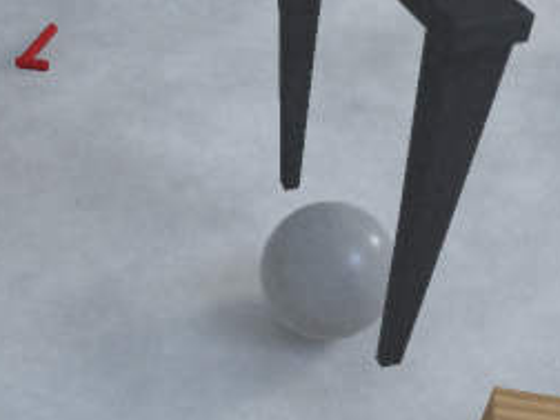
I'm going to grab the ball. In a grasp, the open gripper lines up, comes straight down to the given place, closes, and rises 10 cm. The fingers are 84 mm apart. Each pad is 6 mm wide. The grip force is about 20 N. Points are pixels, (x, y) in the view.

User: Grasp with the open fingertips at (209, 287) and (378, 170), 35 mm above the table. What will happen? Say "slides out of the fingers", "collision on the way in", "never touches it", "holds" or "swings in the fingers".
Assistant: slides out of the fingers
